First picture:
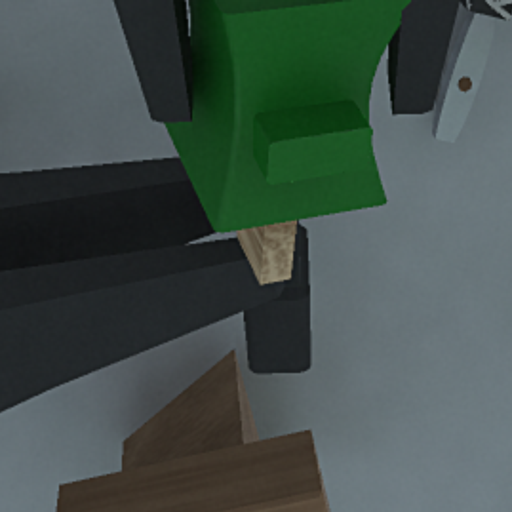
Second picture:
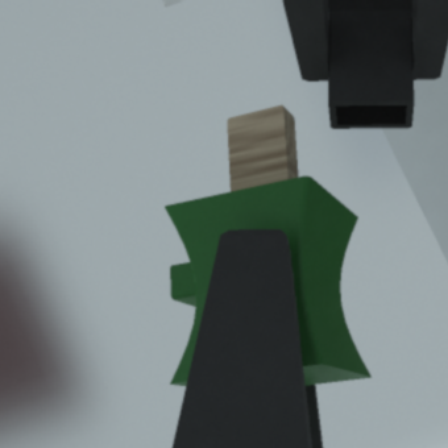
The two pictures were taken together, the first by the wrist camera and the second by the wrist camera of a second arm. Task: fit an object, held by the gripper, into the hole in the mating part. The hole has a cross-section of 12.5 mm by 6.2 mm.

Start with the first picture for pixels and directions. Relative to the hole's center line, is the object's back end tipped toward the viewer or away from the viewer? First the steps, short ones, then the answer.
If it were straight, the object would be seen about 44° from end-on
It's seen about 48° from end-on
Its back end leans 48 - 44 = 4° away from the viewer, so its tip points toward the viewer
=> away
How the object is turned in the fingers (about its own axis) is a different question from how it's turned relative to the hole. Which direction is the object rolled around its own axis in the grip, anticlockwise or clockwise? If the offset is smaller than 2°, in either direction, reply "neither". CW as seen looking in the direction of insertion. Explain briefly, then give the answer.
Across its tip, its midline runs from [248, 260] to [277, 255]
Square in the fingers, that would run from [248, 257] to [278, 259]
So it's rolled about 19° anticlockwise
=> anticlockwise
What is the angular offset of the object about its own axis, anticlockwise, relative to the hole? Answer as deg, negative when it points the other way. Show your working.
Across its tip, its midline runs from [248, 260] to [277, 255]
Matched to the hole, that would run from [248, 257] to [278, 259]
So it's rolled about 19° anticlockwise
=> 19
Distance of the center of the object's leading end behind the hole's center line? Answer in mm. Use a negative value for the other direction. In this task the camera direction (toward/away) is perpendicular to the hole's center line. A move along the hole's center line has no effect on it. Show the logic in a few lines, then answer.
The first picture: tip at [263, 258], hole at [270, 170]
The second picture: tip at [260, 116], hole at [371, 115]
Let g be the gap along the axis, d the offset away from the first picture's camera, and s the offset to the right in the first picture
s ≈ -1.9 mm
In the first picture it looks -12.4 mm out along the axis: 0.75 g + 0.66 d = -12.4
In the second picture it looks -19.5 mm across the axis (right is positive): 1.0 d + 0.03 s = -19.5
Solving: g = 0.6 mm, d = -19.4 mm
=> -19.4
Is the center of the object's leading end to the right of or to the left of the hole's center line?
left
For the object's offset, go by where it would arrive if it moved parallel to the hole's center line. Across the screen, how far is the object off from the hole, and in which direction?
1.9 mm to the left
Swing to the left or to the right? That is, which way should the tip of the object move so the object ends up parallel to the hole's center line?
right
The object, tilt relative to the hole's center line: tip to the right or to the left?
left
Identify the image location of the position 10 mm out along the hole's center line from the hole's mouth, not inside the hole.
[267, 119]
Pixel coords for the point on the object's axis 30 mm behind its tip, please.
[277, 76]
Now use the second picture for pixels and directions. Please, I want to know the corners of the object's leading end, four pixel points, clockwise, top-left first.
[228, 118], [282, 104], [292, 115], [240, 128]
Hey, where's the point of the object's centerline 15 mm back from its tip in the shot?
[265, 196]
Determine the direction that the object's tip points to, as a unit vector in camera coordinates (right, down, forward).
[-0.08, -0.98, 0.19]
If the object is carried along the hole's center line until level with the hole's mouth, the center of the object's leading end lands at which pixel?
[260, 112]
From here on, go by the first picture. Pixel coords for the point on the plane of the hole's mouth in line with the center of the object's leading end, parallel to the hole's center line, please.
[263, 262]
